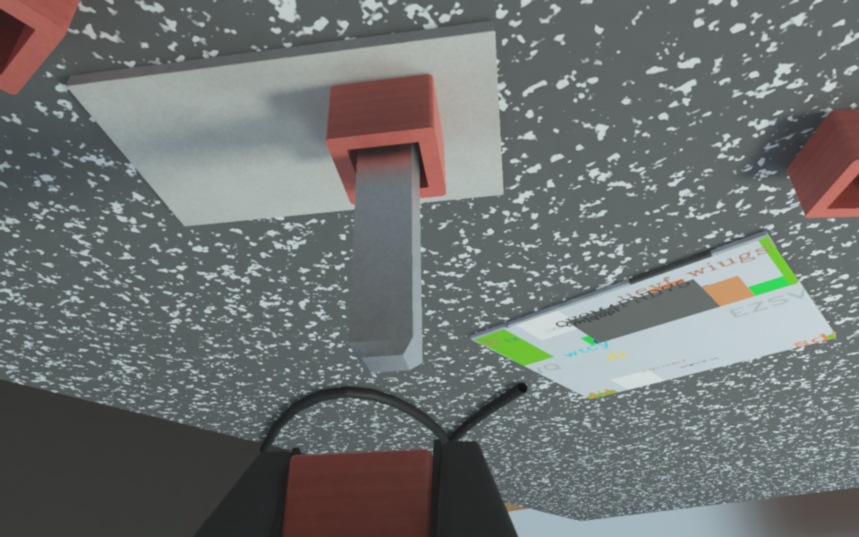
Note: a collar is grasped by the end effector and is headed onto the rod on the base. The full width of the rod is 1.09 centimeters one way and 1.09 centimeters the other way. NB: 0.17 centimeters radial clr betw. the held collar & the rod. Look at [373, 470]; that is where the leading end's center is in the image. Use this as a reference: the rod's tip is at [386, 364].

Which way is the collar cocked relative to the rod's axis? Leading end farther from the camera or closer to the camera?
farther
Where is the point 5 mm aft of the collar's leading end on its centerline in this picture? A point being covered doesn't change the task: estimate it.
[372, 503]
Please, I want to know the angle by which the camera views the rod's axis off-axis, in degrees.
68°
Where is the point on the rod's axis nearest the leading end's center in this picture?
[384, 464]
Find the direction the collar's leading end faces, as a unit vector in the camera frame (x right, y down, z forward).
[-0.01, -0.84, 0.55]
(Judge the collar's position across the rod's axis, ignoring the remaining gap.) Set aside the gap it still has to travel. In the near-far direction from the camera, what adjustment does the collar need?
Move it nearer the camera.
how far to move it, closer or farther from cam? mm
closer, 4.7 mm
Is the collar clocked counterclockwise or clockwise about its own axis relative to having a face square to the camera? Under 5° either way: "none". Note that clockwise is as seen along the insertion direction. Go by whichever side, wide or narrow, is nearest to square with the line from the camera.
counterclockwise
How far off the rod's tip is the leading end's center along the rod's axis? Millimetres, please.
16.7 mm
